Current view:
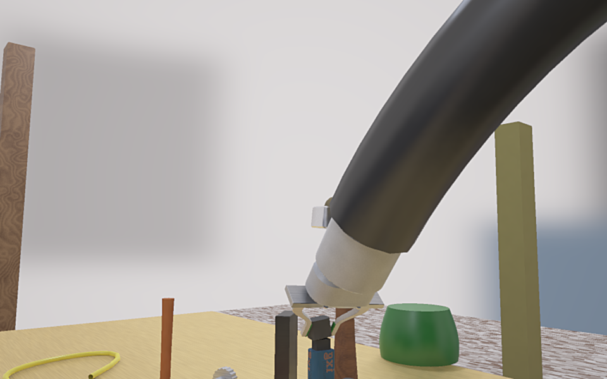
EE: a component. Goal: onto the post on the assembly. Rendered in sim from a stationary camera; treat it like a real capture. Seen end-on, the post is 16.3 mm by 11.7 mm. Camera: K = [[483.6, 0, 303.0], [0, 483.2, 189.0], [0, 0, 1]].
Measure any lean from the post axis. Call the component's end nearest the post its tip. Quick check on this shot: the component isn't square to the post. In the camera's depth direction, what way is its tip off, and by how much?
Away from the camera, 4°
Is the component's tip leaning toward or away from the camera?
It's leaning away from the camera.
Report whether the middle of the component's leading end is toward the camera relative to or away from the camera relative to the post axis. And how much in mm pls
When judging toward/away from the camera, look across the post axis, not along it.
Hard to tell from this view: somewhere between 6 mm toward and 14 mm away. I'd look again from closer, or from another side.
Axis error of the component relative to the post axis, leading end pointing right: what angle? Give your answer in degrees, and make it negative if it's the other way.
+8
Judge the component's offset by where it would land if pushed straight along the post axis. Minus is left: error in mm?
-1 mm
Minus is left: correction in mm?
1 mm
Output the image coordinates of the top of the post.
[321, 338]
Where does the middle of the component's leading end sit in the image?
[319, 336]
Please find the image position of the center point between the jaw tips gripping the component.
[316, 335]
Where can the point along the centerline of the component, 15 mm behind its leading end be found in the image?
[317, 321]
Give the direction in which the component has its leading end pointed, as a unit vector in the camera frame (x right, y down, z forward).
[0.13, 0.99, -0.04]
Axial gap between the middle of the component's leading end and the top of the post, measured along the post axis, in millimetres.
2 mm
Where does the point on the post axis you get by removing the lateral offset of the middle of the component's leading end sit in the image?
[321, 336]
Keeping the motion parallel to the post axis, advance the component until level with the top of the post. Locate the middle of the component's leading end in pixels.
[319, 338]
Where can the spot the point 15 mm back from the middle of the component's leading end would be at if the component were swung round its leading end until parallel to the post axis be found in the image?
[319, 321]
